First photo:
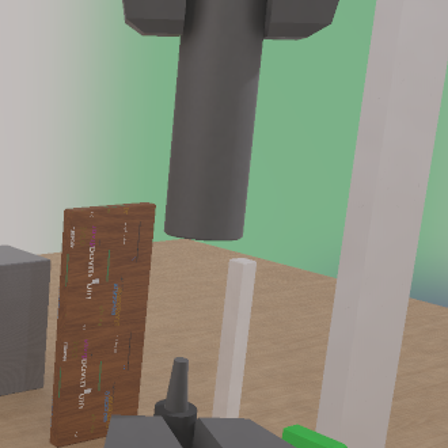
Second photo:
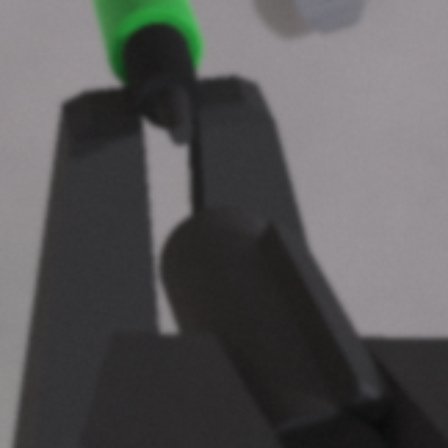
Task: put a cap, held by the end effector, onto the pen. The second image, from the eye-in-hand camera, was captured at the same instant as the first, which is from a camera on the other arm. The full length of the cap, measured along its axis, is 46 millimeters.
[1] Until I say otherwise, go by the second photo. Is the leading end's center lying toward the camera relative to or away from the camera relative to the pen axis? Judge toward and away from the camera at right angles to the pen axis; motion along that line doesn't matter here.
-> Away
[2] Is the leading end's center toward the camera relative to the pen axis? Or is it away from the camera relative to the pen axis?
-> Away
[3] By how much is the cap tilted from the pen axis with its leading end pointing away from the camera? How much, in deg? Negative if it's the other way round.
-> 8
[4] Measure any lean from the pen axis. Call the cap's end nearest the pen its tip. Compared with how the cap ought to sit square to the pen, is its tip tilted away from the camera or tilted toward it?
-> Away from the camera
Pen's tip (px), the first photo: (181, 359)
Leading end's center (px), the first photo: (202, 235)
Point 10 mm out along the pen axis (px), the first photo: (187, 301)
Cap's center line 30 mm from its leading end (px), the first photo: (222, 27)
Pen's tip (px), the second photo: (181, 136)
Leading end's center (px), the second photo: (219, 263)
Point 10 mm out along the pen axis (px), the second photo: (195, 180)
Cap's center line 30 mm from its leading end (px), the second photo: (278, 396)
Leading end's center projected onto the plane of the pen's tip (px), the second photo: (188, 161)
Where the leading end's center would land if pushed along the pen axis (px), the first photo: (188, 367)
